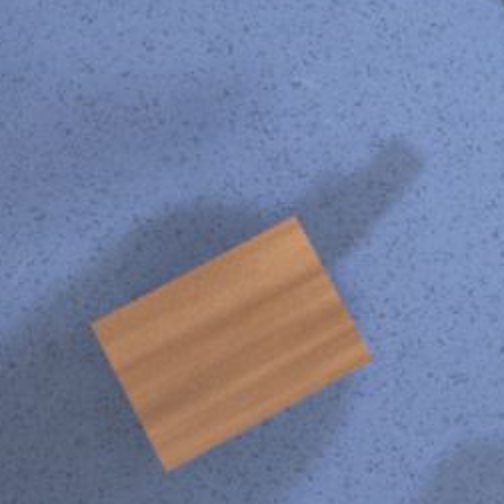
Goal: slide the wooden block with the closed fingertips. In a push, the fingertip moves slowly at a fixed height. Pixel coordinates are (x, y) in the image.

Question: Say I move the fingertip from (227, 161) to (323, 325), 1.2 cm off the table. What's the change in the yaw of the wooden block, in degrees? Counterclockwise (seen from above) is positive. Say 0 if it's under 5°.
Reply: -50
